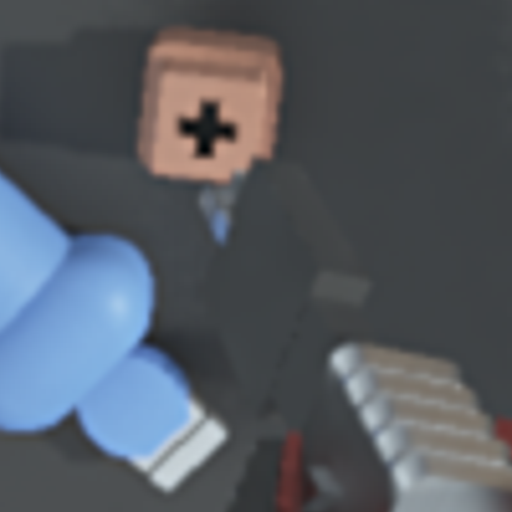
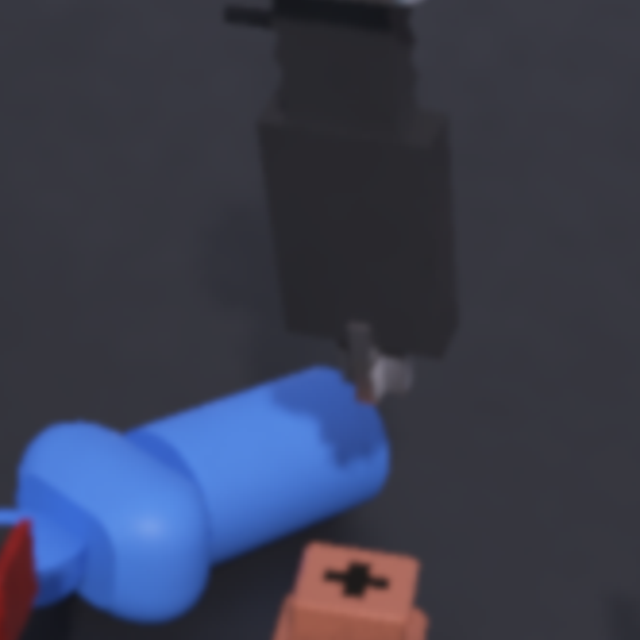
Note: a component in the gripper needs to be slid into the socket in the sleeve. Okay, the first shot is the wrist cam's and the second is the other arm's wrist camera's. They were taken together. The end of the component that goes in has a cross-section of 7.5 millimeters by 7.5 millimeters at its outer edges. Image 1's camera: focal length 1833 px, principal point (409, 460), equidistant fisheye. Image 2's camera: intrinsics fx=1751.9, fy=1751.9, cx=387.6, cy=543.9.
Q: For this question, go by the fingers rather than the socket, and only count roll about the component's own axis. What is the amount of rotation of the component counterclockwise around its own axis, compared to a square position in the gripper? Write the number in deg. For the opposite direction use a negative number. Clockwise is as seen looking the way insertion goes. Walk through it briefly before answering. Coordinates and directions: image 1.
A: Across its tip, its midline runs from (220, 225) to (243, 169)
Square in the fingers, that would run from (233, 226) to (230, 168)
So it's rolled about 24° clockwise
=> -24
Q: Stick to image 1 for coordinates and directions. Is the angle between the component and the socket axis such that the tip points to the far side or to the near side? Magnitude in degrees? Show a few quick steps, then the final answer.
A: Tip at (231, 197)
50 mm back along its center line: (362, 439)
If it were straight, that would be at (219, 364)
The difference has a component of 72.4 px to the far side
At about 10.09 px/mm, that's 72.4 / 10.09 = 7.2 mm
Its rear end leans asin(7.2 / 50) = 8° that way, so its tip points to the near side
=> Near side, 8°
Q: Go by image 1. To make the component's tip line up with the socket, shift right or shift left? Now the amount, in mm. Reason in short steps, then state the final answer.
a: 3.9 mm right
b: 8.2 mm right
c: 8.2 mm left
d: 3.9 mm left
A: Tip at (231, 197), socket at (207, 129)
Gap along the axis ≈ 28.5 mm
Pushed straight in, it lands at (236, 132)
Its miss has a component of 30.0 px right
Scale that way ≈ 7.73 px/mm
Offset = 30.0 / 7.73 = 3.9 mm
=> d
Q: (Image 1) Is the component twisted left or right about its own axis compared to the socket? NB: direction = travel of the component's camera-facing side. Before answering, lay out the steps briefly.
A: Across its tip, its midline runs from (220, 225) to (243, 169)
Matched to the socket, that would run from (227, 226) to (236, 168)
So it's rolled about 13° right
=> Right
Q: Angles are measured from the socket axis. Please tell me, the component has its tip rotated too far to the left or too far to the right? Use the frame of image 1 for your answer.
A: Too far to the left.
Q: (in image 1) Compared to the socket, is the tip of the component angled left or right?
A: Left.
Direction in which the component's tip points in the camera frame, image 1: [-0.32, -0.56, 0.76]
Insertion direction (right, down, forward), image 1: [-0.07, -0.43, 0.90]
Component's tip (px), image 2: (377, 382)
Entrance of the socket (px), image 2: (356, 579)
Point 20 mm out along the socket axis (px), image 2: (373, 433)
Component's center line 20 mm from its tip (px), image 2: (363, 235)
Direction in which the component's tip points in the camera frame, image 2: [0.07, 0.67, 0.74]
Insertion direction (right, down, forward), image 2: [-0.11, 0.84, 0.53]
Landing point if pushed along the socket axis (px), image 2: (352, 597)
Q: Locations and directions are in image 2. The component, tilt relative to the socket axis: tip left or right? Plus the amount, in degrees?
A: Right, 9°
